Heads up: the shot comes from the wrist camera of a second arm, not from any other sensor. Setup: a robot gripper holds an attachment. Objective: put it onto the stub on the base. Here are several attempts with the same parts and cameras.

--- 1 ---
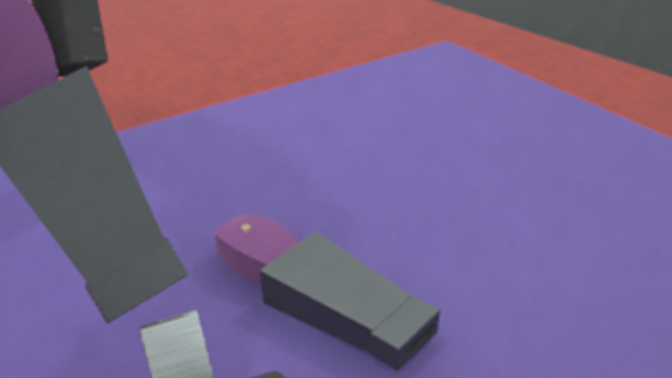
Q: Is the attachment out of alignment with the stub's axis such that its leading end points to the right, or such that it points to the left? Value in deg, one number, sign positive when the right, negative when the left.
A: 16
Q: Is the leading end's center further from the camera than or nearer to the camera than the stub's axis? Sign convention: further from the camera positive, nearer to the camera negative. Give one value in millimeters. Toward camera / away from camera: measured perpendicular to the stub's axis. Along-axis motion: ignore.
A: -1.3
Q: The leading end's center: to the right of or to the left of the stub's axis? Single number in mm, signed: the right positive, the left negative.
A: -3.7
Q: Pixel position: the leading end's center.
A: [146, 296]
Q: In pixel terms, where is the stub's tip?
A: [168, 318]
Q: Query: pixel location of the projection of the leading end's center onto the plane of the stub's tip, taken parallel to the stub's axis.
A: [153, 323]

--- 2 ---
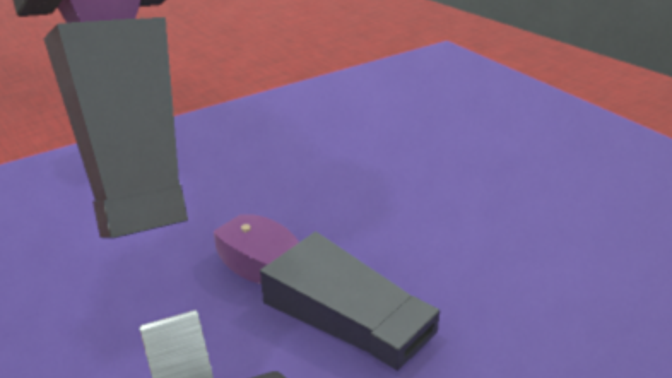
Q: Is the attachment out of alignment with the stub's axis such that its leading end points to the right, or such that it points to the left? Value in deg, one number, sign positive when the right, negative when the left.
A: -3
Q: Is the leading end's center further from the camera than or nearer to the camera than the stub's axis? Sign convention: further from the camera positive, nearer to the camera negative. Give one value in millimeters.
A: 14.7
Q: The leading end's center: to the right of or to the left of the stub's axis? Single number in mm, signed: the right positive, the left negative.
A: -0.4
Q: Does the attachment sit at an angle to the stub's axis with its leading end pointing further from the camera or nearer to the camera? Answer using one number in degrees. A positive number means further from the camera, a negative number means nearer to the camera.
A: 1
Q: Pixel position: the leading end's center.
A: [144, 229]
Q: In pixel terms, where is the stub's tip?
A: [168, 318]
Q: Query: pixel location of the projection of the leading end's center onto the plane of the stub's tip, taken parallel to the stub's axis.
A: [163, 307]

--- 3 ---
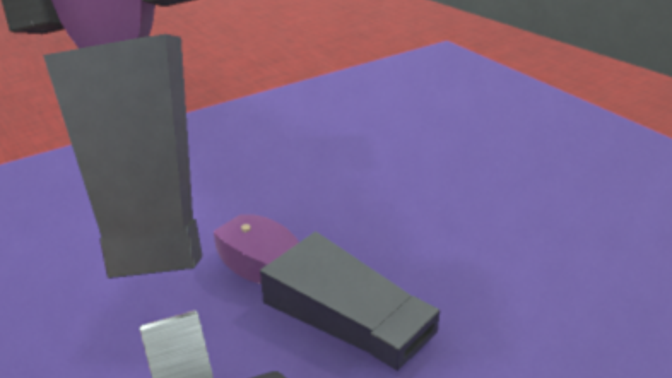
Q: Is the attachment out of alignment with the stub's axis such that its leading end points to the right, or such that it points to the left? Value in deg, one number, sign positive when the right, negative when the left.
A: -3
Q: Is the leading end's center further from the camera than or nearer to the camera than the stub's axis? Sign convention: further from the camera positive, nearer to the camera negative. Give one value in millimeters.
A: 0.0
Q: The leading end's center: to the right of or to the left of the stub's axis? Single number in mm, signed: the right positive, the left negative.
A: 0.0
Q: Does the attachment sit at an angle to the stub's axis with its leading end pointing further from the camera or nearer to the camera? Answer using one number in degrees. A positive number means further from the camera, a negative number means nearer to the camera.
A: 7
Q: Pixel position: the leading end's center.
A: [155, 268]
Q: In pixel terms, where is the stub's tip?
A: [168, 318]
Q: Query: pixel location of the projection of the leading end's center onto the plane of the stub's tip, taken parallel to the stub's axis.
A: [168, 318]

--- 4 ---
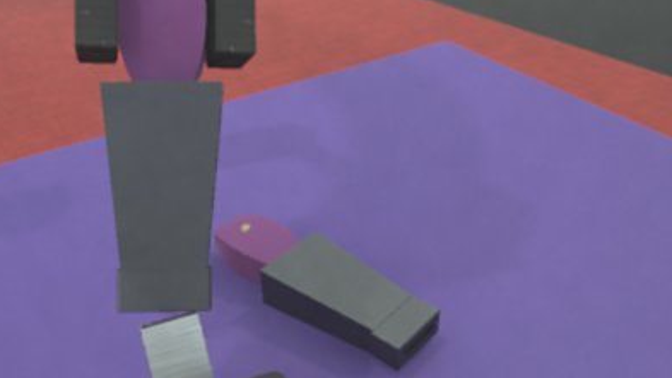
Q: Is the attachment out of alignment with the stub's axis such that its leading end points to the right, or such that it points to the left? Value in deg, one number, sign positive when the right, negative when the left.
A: -13
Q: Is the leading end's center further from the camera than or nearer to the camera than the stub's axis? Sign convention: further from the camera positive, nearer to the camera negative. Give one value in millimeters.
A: -2.4
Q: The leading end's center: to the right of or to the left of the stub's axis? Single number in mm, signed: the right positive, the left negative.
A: 0.1
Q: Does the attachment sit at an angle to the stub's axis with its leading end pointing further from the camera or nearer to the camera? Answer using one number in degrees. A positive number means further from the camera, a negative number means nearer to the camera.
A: -3
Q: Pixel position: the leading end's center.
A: [166, 308]
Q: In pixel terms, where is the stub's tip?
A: [168, 318]
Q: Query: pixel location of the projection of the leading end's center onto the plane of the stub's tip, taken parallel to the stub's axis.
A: [168, 320]

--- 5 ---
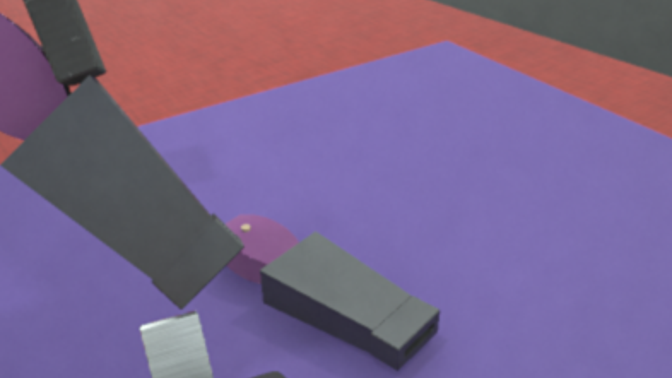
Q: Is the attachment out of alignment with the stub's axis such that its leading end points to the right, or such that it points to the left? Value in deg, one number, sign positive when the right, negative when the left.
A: 32
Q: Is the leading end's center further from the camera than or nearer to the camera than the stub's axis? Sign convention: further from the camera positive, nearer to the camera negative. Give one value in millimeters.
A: 1.0
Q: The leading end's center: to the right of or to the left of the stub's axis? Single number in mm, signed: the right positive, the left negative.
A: 12.9
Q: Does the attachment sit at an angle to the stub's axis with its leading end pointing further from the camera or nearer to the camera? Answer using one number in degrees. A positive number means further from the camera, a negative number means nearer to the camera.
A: 3
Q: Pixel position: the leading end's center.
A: [212, 274]
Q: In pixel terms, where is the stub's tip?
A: [168, 318]
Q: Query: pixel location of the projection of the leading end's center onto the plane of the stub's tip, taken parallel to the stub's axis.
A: [219, 303]

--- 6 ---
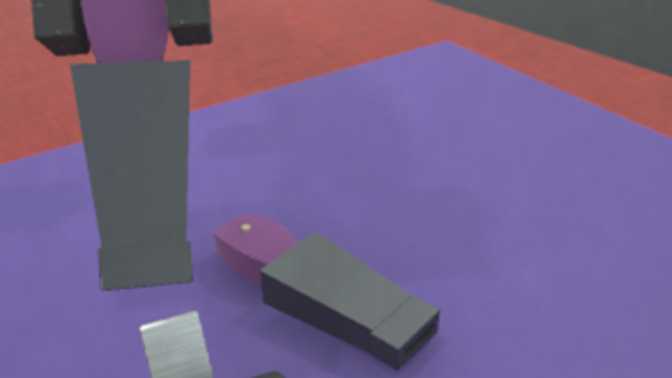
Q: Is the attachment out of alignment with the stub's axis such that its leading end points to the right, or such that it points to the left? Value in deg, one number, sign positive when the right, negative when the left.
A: -9
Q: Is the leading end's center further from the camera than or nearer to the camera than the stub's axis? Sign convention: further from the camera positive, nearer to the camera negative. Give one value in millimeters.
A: 1.4
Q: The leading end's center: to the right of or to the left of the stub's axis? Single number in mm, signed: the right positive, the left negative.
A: -3.0
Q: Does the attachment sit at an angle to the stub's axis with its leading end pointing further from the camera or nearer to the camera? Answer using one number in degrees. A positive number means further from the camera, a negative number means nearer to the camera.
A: -4
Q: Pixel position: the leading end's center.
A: [147, 285]
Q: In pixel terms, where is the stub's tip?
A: [168, 318]
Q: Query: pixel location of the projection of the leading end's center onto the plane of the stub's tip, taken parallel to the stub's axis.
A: [155, 320]

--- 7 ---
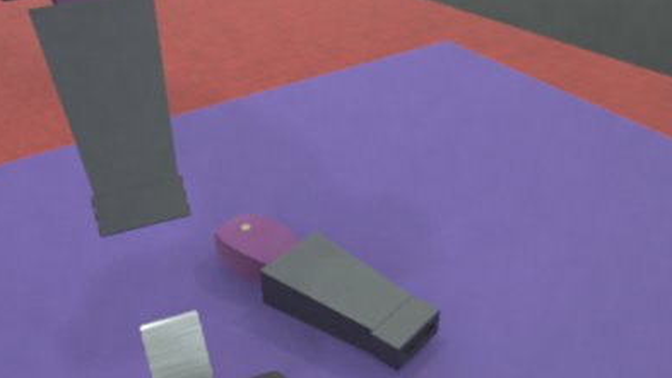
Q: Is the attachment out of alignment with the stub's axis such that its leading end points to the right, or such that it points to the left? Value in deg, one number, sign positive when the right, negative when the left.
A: 0
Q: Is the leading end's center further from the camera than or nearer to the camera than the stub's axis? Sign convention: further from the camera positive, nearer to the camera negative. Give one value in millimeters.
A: 0.0
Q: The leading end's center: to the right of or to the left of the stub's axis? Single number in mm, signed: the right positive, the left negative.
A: 0.0
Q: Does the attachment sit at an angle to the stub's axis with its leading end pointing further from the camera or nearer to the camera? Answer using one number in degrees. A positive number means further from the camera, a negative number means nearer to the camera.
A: 0
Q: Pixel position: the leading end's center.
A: [145, 225]
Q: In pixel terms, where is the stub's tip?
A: [168, 318]
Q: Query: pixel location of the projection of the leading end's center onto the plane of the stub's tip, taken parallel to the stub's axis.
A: [168, 318]

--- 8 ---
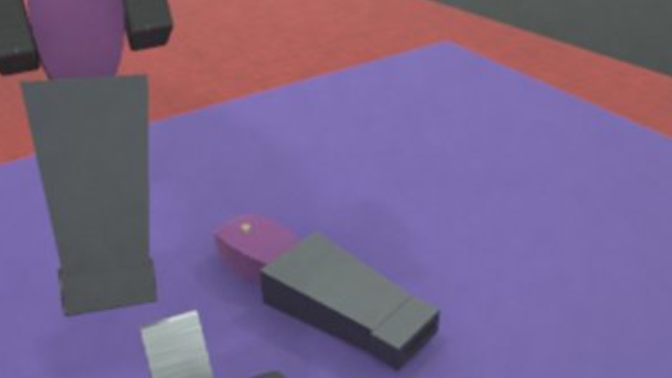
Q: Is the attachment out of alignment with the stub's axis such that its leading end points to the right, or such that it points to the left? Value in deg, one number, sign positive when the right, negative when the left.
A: -7
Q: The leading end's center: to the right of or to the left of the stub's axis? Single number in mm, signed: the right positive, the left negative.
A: -12.6
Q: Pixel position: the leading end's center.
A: [109, 305]
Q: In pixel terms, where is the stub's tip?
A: [168, 318]
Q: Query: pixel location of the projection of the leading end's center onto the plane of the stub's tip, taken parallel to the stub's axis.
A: [116, 332]
